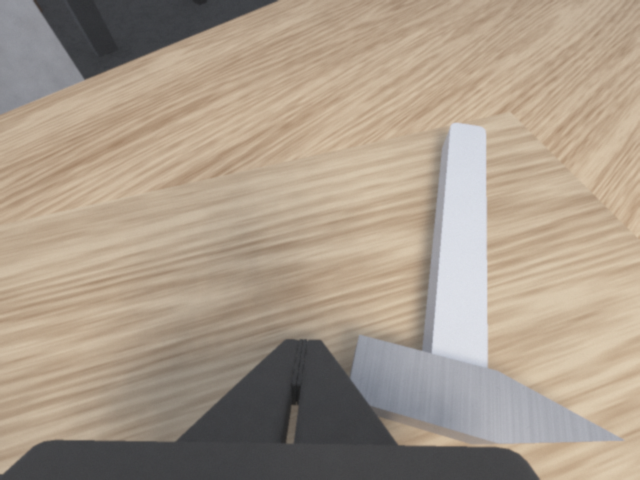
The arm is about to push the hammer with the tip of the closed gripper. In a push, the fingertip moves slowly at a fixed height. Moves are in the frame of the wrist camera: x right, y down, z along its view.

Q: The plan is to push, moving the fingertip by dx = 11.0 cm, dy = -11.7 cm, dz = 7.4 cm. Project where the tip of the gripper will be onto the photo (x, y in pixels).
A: [474, 134]

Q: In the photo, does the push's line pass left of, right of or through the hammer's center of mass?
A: Left of it

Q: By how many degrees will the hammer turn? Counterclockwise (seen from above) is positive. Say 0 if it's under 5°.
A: -13

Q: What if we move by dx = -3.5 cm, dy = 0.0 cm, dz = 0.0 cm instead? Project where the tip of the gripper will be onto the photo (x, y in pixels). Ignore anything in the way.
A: [222, 347]
